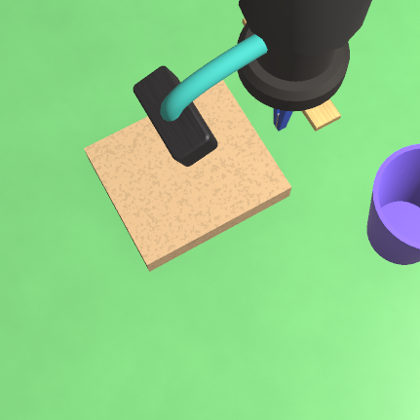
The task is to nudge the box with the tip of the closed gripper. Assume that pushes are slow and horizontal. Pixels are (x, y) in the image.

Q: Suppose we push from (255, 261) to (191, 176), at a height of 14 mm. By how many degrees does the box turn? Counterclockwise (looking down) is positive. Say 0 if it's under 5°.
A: 0
